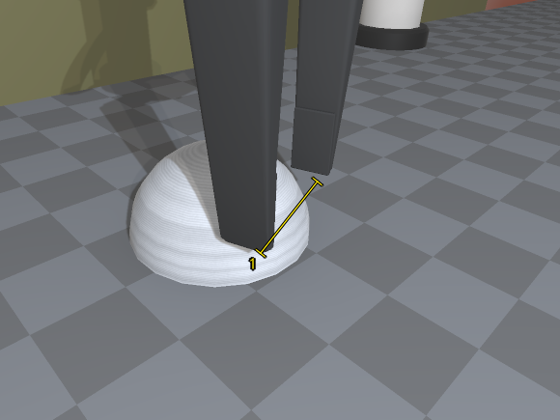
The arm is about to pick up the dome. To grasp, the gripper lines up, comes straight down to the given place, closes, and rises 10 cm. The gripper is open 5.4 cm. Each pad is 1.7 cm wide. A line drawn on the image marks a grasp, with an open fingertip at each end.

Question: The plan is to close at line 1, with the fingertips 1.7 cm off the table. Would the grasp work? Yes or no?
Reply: No
